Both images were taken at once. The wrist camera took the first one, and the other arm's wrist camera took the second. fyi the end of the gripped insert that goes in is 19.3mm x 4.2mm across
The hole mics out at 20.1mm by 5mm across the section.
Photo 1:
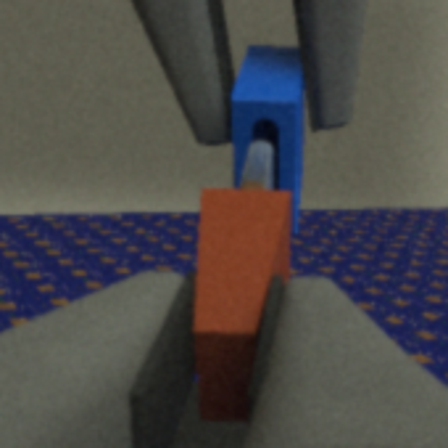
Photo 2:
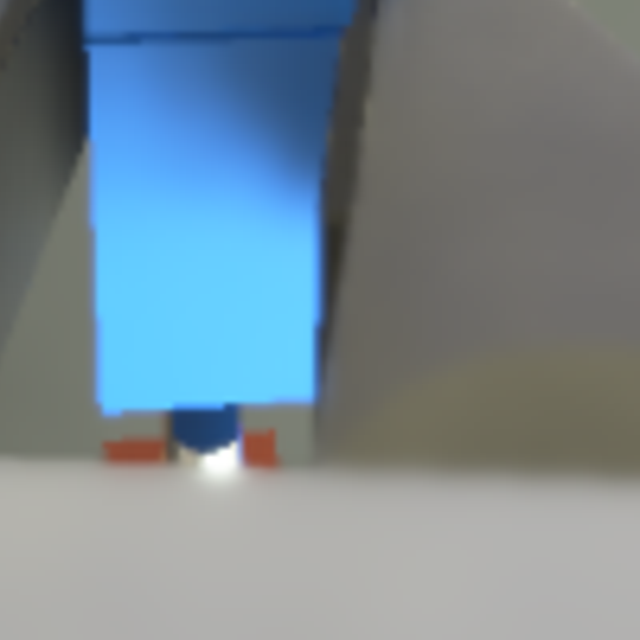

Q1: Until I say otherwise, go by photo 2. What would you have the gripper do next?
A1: It's lined up and straight, so slide it straight in.
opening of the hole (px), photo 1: [265, 169]
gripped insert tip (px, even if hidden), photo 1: [261, 190]
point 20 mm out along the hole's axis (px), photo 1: [255, 221]
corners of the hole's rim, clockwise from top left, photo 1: [251, 118], [279, 119], [278, 217], [252, 216]
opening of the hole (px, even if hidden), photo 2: [201, 229]
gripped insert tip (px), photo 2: [200, 335]
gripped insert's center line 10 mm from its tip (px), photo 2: [199, 439]
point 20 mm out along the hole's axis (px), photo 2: [199, 446]
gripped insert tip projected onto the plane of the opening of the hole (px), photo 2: [201, 232]
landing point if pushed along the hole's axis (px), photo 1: [265, 168]
